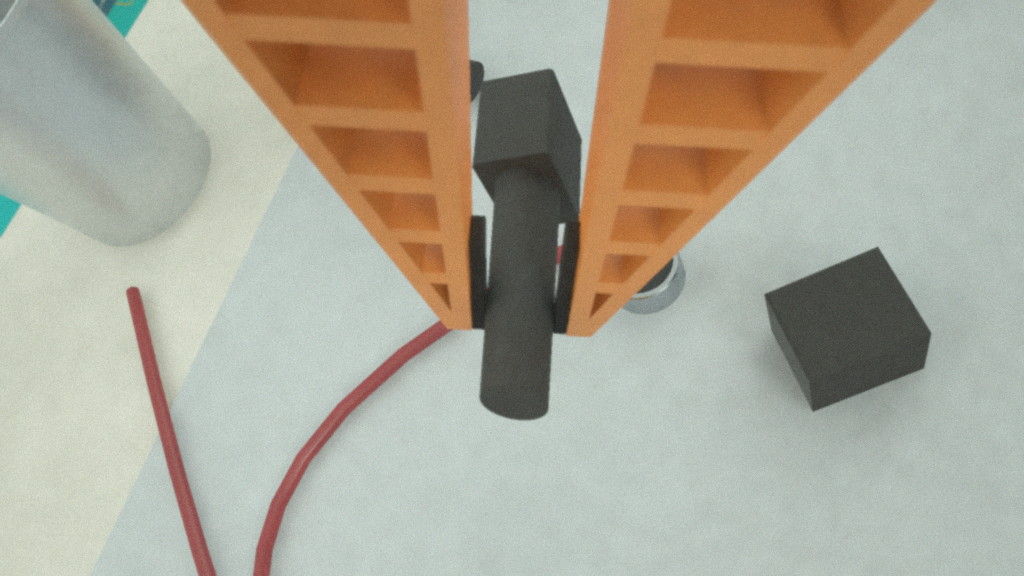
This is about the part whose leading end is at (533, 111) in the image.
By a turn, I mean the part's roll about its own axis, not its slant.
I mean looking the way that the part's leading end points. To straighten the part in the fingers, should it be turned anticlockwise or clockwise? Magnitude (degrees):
Clockwise, 20°

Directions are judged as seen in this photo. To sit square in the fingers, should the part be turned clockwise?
Yes

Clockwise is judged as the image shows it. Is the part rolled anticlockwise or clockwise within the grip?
Anticlockwise

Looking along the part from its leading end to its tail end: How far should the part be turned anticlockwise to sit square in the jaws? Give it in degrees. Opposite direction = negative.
20
